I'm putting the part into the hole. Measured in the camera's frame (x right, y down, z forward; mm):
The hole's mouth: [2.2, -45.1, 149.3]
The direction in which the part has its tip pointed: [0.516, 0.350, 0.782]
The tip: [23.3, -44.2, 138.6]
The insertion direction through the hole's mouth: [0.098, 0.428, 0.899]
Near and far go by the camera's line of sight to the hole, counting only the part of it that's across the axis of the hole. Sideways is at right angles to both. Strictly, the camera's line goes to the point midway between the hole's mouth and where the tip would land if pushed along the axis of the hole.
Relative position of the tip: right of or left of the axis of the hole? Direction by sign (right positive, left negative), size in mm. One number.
21.9
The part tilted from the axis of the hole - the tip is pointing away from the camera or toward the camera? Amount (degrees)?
away, 1.8 deg
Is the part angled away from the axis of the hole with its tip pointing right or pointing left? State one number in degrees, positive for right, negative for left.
25.4
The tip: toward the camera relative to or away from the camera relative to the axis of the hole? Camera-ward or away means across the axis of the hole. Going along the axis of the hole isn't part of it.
toward
